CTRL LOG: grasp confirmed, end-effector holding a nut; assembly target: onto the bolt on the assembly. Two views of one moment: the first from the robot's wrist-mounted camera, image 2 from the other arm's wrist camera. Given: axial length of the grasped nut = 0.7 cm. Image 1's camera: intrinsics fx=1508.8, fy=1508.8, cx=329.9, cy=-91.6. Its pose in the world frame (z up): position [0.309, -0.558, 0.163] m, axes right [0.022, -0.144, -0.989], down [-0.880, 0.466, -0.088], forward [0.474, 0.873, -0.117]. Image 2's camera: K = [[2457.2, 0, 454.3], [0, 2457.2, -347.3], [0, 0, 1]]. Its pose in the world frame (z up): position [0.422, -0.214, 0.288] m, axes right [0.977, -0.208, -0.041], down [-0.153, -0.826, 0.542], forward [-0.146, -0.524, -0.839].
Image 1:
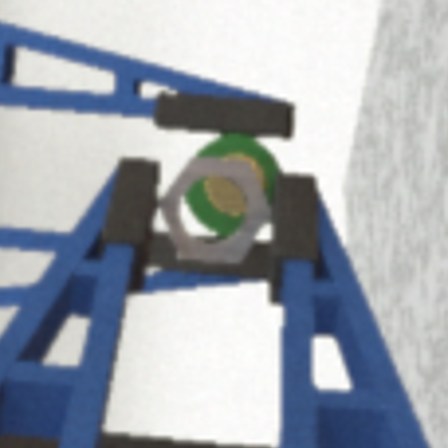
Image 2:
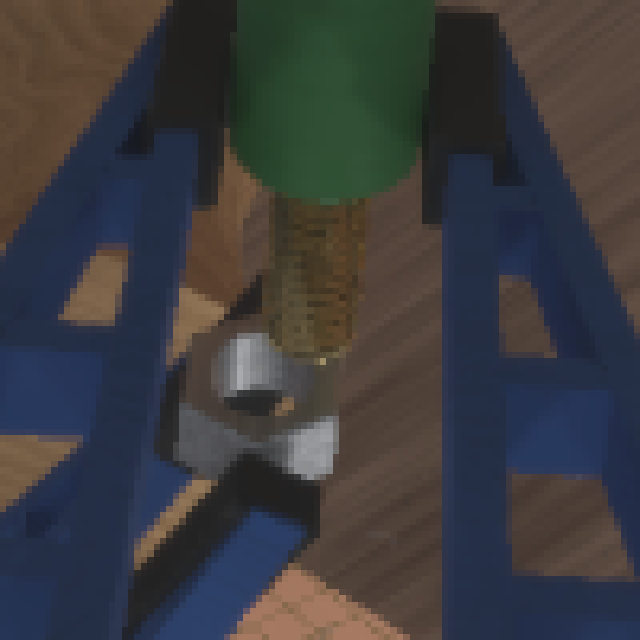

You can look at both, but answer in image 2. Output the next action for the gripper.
Swing the nut's rear end 3° towards the camera, pivoting on its leading end. Move the nut 3.5 mm right and 2.7 mm away from the camera. Then slide it straight on.
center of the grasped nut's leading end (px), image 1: [212, 208]
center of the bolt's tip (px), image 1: [235, 184]
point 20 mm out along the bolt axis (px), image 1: [238, 182]
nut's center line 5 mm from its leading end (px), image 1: [214, 209]
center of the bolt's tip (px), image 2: [309, 329]
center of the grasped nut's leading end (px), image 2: [262, 373]
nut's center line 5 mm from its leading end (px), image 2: [259, 414]
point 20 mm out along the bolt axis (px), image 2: [294, 497]
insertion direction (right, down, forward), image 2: [0.09, -0.86, -0.50]
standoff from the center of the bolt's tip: 2.6 mm
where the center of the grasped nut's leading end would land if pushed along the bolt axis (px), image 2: [264, 350]
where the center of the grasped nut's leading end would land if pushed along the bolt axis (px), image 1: [212, 208]
